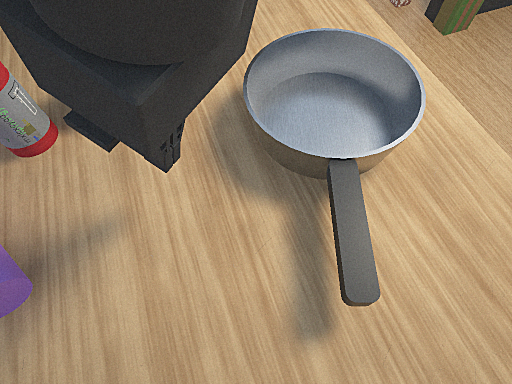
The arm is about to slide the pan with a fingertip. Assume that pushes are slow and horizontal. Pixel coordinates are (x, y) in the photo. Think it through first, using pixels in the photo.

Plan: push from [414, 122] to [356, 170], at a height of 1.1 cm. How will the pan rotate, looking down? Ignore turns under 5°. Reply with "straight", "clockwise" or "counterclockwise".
Center of mass: [327, 114]
Looking along the push, its line passes 6.0 cm left of the center of mass.
Pushing on the left turns it clockwise.
Answer: clockwise
